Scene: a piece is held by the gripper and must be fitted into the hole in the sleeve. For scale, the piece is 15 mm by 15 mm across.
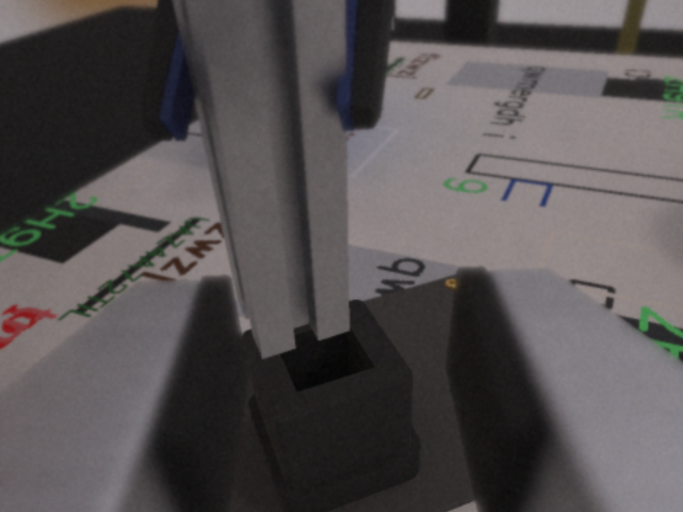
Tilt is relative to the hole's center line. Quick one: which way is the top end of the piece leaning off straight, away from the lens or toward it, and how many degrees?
Toward the lens, 7.9°

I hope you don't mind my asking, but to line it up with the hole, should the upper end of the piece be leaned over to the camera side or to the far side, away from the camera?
Far side

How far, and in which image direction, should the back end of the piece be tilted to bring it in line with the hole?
1.5° to the left

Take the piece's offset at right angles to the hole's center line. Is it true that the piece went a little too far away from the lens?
No

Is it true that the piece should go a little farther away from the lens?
Yes

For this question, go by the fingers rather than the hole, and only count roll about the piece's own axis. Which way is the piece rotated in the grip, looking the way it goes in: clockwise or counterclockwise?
counterclockwise

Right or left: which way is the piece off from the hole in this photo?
It's off to the left.
